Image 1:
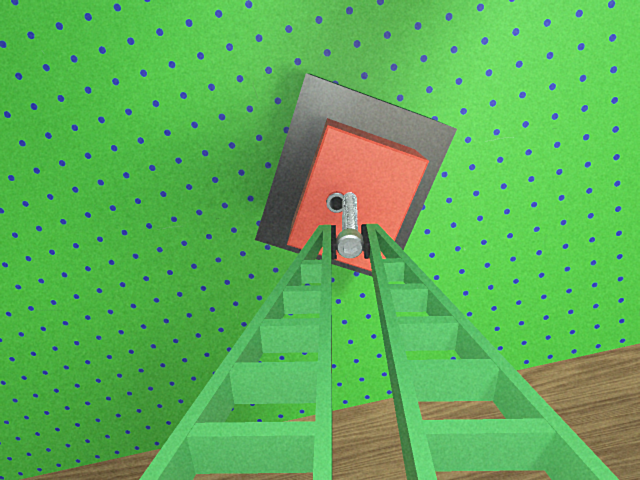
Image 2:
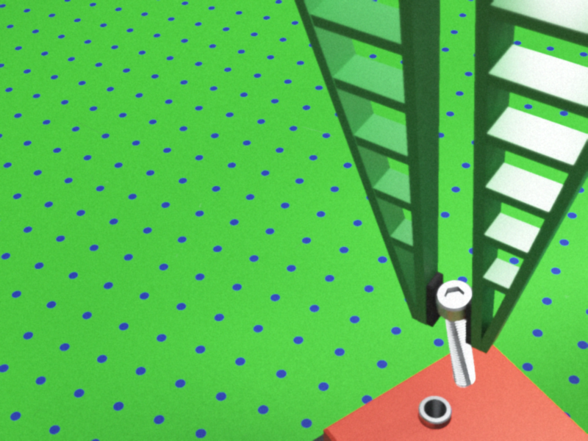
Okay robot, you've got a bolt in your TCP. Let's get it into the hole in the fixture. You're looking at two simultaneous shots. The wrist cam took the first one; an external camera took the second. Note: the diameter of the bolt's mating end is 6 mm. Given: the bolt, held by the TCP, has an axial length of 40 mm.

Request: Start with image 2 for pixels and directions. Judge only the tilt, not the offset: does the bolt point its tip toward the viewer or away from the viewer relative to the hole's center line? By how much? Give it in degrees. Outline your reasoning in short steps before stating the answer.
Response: If it were straight, the bolt would be seen about 37° from end-on
It's seen about 31° from end-on
Its tail end leans 37 - 31 = 6° toward the viewer, so its tip points away from the viewer
Answer: away, 6 degrees
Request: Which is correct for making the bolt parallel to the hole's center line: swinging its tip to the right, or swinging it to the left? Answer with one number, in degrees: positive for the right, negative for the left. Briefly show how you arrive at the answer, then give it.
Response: Tip at (464, 378)
30 mm back along its center line: (457, 317)
If it were straight, that would be at (471, 308)
The difference has a component of 13.8 px to the left
At about 4.01 px/mm, that's 13.8 / 4.01 = 3.4 mm
Its tail end leans asin(3.4 / 30) = 7° that way, so its tip points to the right
Answer: -7
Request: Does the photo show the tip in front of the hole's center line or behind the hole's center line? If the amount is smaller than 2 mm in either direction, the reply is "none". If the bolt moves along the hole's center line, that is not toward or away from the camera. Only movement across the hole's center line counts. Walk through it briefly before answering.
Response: Image 2: tip at (464, 378), hole at (435, 408)
Image 1: tip at (349, 198), hole at (336, 203)
Let g be the gap along the axis, d the offset away from image 2's camera, and s the offset to the right in image 2
s ≈ 7.2 mm
In image 2 it looks 9.0 mm out along the axis: 0.57 g + 0.82 d - 0.02 s = 9.0
In image 1 it looks -1.6 mm out along the axis: 0.29 g - 0.89 d - 0.34 s = -1.6
Solving: g = 11.9 mm, d = 2.9 mm
Answer: behind
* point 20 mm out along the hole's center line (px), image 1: (338, 217)
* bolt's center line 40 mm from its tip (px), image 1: (349, 247)
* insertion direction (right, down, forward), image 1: [-0.01, -0.35, 0.94]
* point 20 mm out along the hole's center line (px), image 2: (438, 365)
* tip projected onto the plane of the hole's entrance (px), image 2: (461, 403)
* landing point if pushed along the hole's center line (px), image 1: (348, 190)
